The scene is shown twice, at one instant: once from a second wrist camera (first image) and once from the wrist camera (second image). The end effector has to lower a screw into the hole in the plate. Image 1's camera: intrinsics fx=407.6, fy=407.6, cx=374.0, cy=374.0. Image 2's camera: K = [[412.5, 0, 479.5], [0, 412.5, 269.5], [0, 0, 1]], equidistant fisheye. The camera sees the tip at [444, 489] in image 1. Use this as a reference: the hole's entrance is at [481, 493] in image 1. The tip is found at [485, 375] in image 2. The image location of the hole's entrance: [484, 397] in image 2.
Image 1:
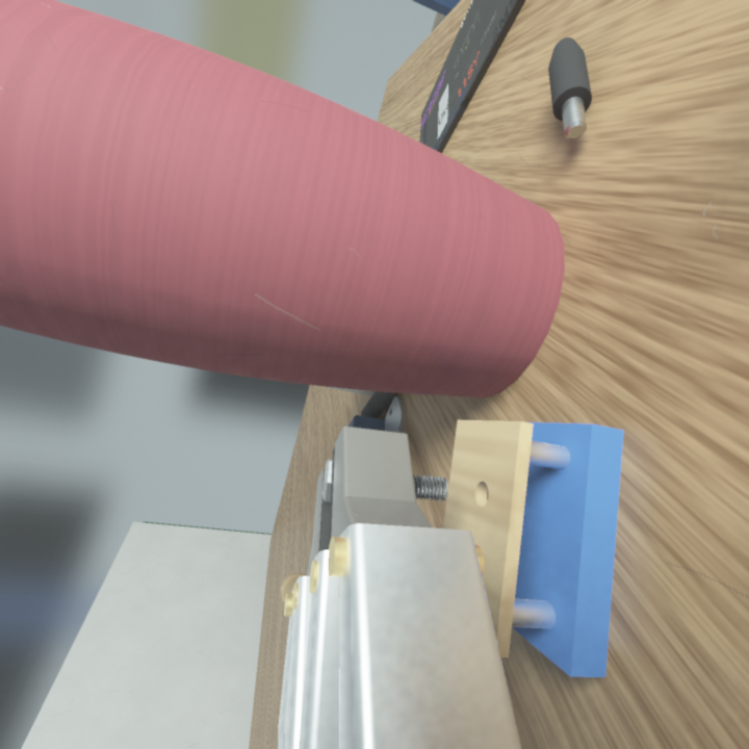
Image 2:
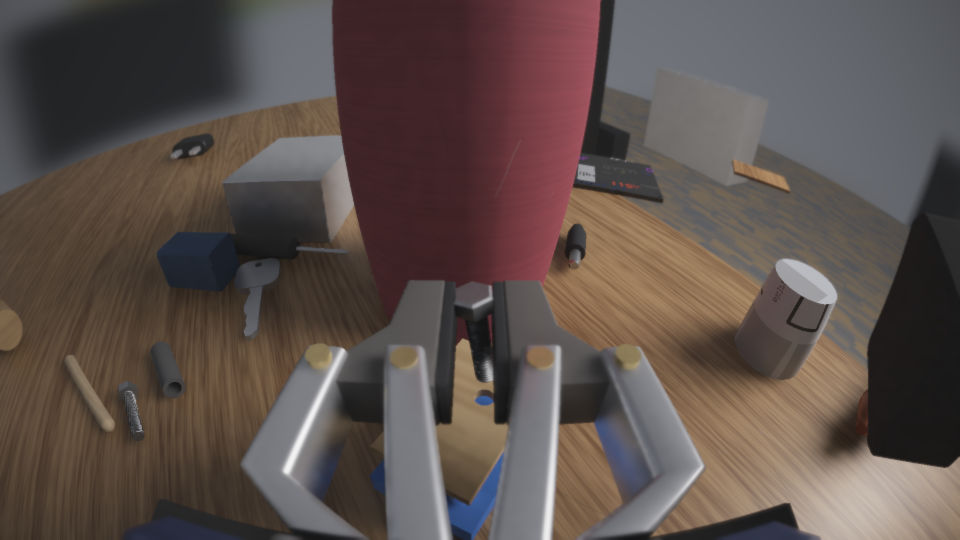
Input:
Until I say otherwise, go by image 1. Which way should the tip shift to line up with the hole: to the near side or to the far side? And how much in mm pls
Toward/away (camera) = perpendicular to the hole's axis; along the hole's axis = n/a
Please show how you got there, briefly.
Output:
Image 1: tip at [444, 489], hole at [481, 493]
Image 2: tip at [485, 375], hole at [484, 397]
Let g be the gap along the axis, d the offset away from image 1's camera, and s the offset downward in image 1
s ≈ 0.0 mm
In image 1 it looks 7.5 mm out along the axis: 0.86 g + 0.52 d = 7.5
In image 2 it looks -0.1 mm across the axis (right is positive): -0.95 d - 0.31 s = -0.1
Solving: g = 8.7 mm, d = 0.1 mm
Final answer: 0.1 mm to the near side

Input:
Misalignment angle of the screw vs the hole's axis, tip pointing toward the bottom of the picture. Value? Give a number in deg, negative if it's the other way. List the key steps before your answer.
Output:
Tip at [444, 489]
20 mm back along its center line: [350, 481]
If it were straight, that would be at [353, 476]
The difference has a component of 5.2 px toward the bottom of the picture
At about 5.14 px/mm, that's 5.2 / 5.14 = 1.0 mm
Its back end leans asin(1.0 / 20) = 3° that way, so its tip points toward the top of the picture
Final answer: -3

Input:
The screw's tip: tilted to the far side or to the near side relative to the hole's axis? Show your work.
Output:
If it were straight, the screw would be seen about 64° from end-on
It's seen about 72° from end-on
Its back end leans 72 - 64 = 8° to the far side, so its tip points to the near side
Final answer: Near side

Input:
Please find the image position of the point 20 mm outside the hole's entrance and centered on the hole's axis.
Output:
[394, 482]

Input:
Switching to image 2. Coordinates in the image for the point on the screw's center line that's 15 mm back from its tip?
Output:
[478, 330]

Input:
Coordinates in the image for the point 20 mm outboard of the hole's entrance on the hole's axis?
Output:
[488, 342]

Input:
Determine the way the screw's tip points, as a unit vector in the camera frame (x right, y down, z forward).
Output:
[0.11, 0.82, 0.56]

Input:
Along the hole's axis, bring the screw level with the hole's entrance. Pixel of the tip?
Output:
[483, 397]

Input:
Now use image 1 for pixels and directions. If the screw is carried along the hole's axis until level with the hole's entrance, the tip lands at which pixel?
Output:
[481, 494]

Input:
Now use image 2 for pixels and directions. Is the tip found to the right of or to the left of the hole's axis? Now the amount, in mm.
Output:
0.1 mm left

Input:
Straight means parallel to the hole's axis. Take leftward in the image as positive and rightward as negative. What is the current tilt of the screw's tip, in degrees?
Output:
-9°

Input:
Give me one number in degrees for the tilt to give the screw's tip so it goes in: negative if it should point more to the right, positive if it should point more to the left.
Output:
+9°
